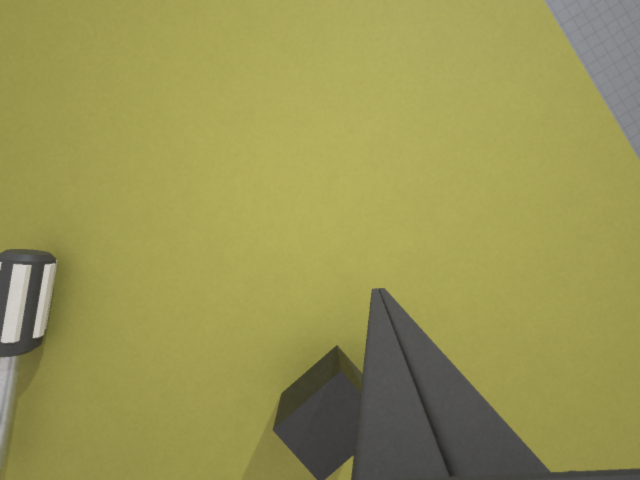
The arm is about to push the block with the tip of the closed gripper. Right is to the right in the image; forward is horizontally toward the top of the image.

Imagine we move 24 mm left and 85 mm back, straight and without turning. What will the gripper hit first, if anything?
The block

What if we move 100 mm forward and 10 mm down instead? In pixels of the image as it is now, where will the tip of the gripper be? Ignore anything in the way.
[374, 112]

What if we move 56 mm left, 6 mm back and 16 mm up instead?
[266, 313]
